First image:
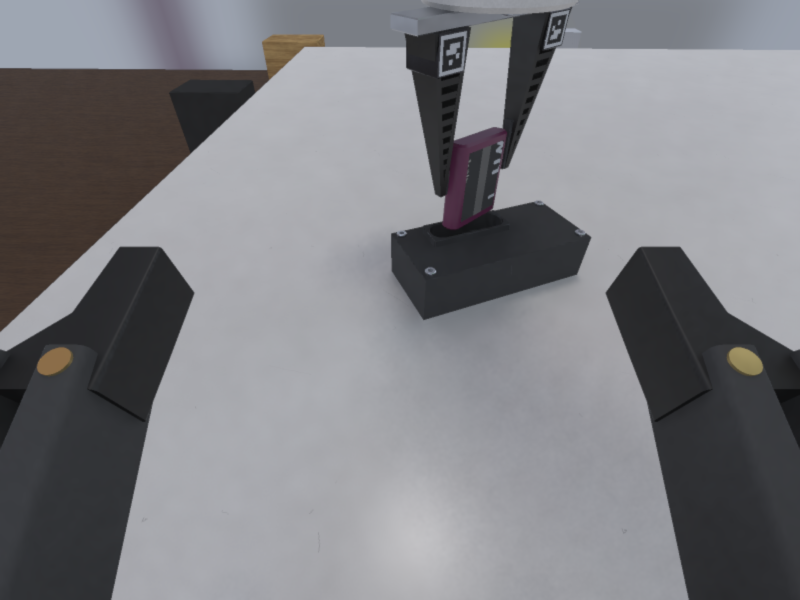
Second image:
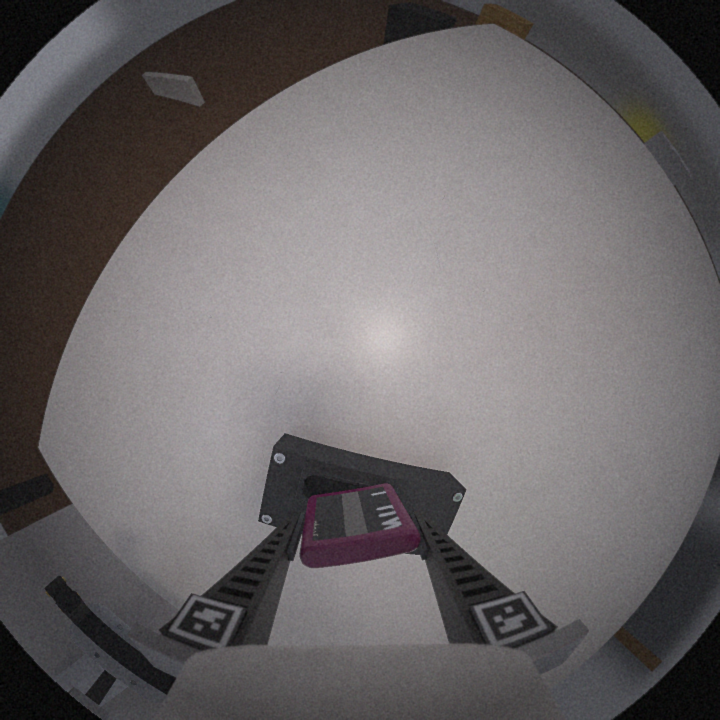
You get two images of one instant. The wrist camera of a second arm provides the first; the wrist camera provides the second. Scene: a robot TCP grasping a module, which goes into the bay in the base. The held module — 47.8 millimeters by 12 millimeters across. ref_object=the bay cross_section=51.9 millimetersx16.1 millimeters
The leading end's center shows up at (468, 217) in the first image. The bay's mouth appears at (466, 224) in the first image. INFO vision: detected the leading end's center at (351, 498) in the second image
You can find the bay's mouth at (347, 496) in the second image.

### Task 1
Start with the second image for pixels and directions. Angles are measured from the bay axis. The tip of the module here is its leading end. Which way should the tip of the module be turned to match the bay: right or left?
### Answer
Right
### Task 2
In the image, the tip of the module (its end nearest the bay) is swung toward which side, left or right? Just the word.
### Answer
left
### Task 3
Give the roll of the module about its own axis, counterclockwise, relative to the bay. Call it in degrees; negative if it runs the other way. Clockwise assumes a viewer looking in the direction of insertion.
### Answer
24
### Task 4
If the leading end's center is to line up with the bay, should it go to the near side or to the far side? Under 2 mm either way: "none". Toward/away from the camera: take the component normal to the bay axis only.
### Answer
none
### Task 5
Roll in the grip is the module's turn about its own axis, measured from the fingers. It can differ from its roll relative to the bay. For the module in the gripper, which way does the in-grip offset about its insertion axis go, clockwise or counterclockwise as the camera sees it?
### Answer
counterclockwise
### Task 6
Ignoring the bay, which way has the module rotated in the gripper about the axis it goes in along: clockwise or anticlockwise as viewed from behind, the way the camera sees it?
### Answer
anticlockwise
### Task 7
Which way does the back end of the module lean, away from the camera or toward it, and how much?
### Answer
Toward the camera, 2 degrees.
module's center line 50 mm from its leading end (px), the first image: (479, 139)
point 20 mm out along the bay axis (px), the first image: (470, 197)
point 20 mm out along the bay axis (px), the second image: (347, 513)
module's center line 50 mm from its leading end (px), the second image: (360, 550)
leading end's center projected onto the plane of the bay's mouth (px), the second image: (350, 495)
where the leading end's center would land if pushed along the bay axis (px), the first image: (467, 222)
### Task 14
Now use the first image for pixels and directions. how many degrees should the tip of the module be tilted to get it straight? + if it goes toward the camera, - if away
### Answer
-3°
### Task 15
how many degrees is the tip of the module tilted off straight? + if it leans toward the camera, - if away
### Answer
+3°
